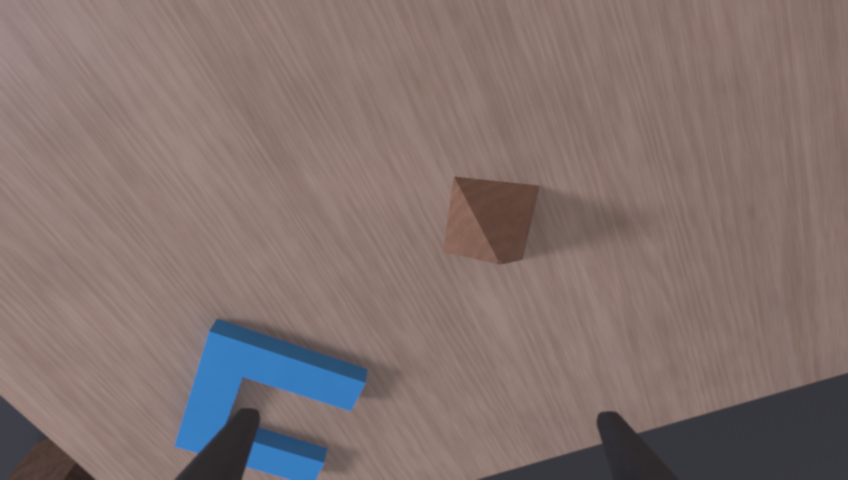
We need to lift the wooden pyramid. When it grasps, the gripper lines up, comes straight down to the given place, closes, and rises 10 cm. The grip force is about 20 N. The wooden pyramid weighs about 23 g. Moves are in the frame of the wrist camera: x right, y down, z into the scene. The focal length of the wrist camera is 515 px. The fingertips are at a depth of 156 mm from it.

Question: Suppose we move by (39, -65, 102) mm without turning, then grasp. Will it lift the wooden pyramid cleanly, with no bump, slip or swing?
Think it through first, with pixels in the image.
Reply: Open fingertips: (402, 215) and (606, 216)
Their height above the table: 32 mm
Way in: clear.
Between the pads: nothing. They close 5 mm to the side of it.
Answer: No.
